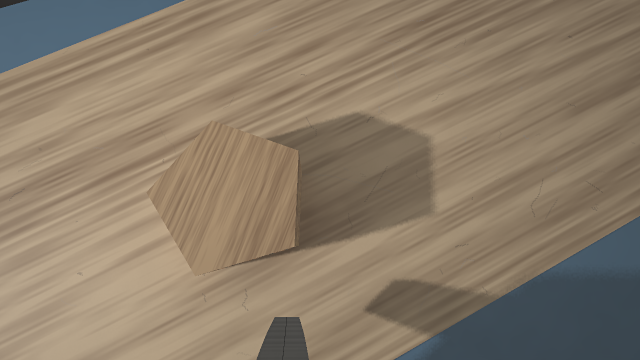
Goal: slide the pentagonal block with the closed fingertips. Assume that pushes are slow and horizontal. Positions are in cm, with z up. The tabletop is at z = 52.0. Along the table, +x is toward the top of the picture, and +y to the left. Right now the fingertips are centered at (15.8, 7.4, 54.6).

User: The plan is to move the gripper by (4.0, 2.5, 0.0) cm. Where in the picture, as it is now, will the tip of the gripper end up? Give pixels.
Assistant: (230, 226)

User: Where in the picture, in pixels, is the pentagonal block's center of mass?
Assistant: (240, 201)

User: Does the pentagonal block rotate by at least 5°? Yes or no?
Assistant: Yes

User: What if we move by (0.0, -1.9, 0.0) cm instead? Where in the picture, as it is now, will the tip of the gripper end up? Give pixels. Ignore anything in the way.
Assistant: (334, 326)

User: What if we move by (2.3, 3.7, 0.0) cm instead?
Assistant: (199, 268)

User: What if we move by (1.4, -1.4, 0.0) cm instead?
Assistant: (321, 290)

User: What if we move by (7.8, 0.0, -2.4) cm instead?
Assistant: (294, 156)

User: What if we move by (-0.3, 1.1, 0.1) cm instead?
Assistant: (259, 335)
